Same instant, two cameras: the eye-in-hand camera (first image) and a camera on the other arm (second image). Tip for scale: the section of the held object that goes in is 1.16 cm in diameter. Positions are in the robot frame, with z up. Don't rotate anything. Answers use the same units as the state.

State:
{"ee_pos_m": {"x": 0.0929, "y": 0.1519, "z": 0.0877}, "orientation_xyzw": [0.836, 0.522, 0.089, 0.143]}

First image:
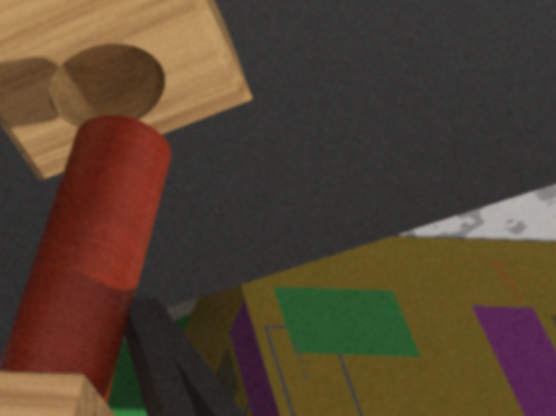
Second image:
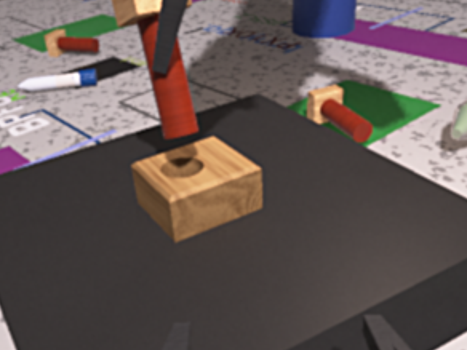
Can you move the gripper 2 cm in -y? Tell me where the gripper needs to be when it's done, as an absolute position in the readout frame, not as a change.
{"x": 0.0929, "y": 0.1319, "z": 0.0877}

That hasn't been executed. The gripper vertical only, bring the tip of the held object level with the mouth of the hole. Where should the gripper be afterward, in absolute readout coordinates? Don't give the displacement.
{"x": 0.0929, "y": 0.1519, "z": 0.0755}

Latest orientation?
[0.836, 0.522, 0.089, 0.143]
